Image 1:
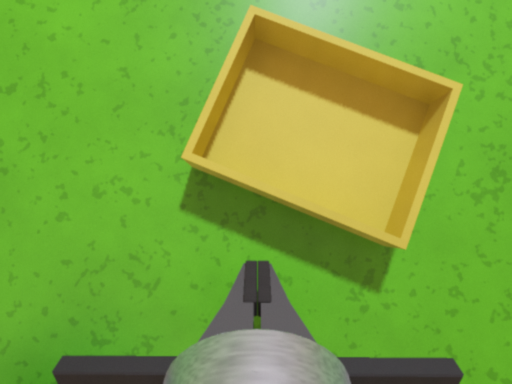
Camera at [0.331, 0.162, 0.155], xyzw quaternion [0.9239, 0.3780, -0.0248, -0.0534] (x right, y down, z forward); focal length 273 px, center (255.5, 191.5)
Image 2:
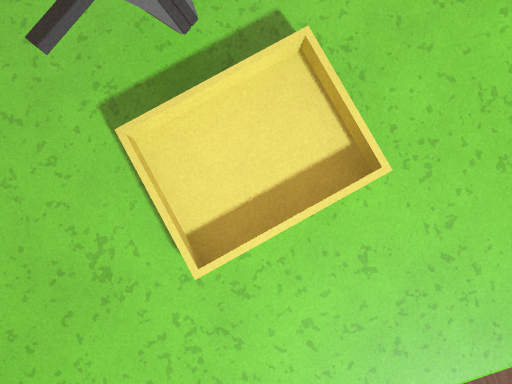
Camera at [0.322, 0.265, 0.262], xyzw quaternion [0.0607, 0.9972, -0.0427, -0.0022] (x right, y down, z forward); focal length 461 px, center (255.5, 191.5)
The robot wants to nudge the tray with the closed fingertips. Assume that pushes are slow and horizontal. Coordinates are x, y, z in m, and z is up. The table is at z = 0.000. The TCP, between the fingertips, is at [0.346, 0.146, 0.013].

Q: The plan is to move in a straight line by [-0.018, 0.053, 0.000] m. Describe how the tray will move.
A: It slides along with almost no turn.
